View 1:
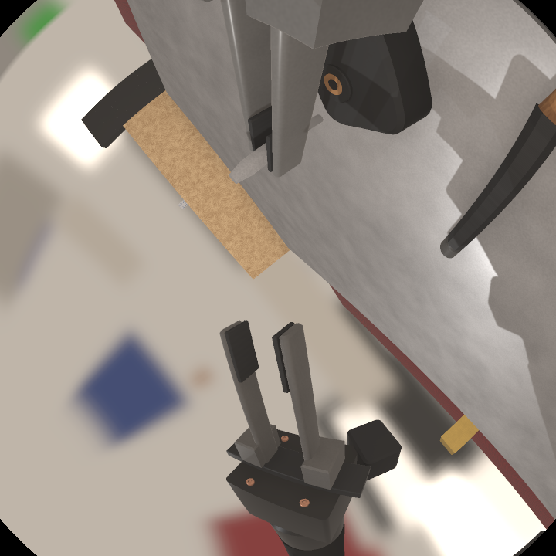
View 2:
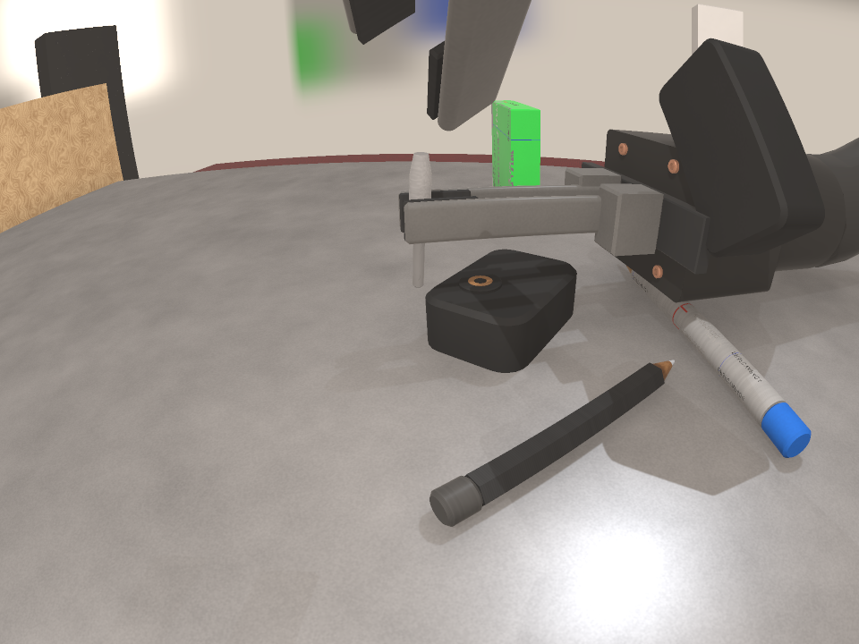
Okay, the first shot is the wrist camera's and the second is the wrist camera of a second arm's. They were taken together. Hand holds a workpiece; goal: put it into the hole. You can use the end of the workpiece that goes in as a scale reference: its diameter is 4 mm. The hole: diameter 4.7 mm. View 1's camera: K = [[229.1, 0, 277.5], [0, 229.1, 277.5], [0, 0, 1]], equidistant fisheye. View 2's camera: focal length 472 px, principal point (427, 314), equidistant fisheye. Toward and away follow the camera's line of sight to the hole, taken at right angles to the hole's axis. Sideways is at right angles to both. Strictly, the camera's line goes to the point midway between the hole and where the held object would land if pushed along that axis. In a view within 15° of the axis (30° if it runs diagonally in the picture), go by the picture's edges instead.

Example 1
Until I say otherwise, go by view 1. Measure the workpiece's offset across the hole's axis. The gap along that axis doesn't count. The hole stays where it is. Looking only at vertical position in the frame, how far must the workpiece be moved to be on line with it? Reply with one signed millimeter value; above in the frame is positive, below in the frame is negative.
+10.0 mm
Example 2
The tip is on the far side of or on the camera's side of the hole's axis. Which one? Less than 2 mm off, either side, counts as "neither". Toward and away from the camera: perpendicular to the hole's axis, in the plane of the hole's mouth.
Far side
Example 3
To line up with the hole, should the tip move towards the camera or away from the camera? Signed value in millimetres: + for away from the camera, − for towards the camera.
-20.4
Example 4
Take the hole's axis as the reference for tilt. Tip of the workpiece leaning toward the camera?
No
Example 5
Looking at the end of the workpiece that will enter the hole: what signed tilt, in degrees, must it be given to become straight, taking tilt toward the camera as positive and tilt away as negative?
5°
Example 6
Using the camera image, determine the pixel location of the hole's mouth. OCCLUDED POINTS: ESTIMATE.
(332, 84)
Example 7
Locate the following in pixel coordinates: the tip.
(320, 117)
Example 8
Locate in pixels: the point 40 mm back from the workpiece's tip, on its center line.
(248, 166)
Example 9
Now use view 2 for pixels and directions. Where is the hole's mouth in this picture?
(480, 280)
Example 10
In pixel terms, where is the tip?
(418, 285)
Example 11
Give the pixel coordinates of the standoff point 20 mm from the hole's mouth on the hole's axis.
(479, 228)
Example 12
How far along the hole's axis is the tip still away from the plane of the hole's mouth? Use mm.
0.3 mm
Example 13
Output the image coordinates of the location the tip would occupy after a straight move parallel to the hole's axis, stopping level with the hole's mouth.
(418, 286)
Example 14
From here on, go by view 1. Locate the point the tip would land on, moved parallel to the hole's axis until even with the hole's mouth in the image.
(321, 117)
